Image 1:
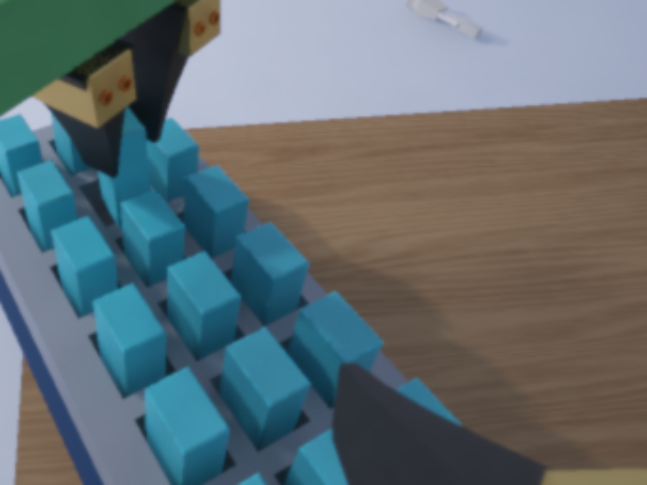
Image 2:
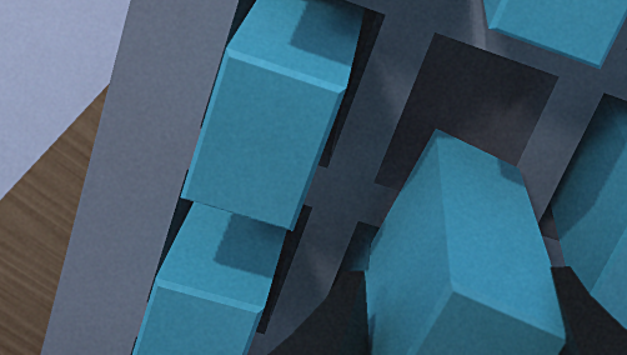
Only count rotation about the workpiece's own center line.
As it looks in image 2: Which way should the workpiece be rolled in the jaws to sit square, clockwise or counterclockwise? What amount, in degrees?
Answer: counterclockwise, 29.1°
